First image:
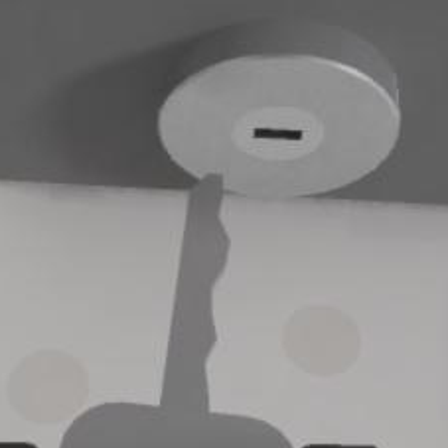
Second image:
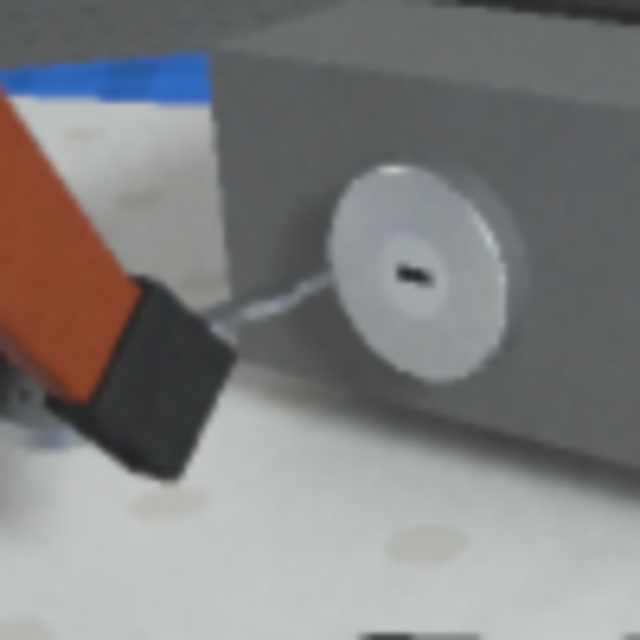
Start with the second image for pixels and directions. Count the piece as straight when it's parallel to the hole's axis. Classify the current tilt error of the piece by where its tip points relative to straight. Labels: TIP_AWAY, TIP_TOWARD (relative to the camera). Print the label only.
TIP_TOWARD

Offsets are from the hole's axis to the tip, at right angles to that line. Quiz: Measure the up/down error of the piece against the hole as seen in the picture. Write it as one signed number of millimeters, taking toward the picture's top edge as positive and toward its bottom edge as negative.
+5.2 mm

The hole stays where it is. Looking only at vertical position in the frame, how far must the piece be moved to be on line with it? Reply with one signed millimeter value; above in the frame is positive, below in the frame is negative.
-5.2 mm

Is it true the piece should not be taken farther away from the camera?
Yes

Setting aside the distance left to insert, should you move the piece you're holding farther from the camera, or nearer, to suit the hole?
Nearer

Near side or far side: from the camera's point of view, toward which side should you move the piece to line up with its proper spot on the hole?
Near side

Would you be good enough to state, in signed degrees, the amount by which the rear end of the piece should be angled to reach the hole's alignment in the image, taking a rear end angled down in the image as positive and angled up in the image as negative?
+2°

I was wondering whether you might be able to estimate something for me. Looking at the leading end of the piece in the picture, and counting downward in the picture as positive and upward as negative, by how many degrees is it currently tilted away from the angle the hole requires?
+2°

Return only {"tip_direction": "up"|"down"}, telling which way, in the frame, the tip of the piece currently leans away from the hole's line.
{"tip_direction": "down"}
